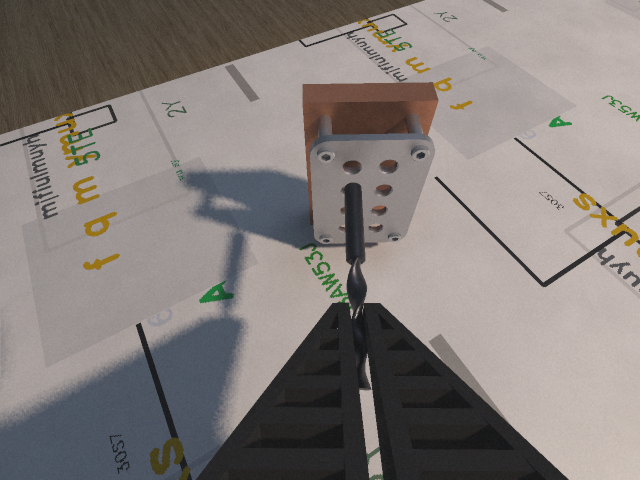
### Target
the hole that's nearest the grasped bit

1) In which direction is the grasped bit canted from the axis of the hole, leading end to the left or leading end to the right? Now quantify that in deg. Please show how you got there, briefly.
Leading end at (352, 187)
50 mm back along its center line: (358, 324)
If it were straight, that would be at (364, 324)
The difference has a component of 6.4 px to the left
At about 3.58 px/mm, that's 6.4 / 3.58 = 1.8 mm
Its tail end leans asin(1.8 / 50) = 2° that way, so its leading end points to the right
So: Right, 2 degrees

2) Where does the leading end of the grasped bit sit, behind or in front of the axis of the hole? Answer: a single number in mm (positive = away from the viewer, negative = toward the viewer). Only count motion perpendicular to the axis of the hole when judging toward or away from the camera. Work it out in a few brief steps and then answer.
Leading end at (352, 187), hole at (351, 167)
Gap along the axis ≈ 6.7 mm
Pushed straight in, it lands at (351, 172)
Its miss has a component of 5.1 px away from the viewer
Scale that way ≈ 1.91 px/mm
Offset = 5.1 / 1.91 = 2.7 mm
So: 2.7

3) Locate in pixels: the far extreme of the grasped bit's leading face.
(353, 191)

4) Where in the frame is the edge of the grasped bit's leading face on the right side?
(359, 186)
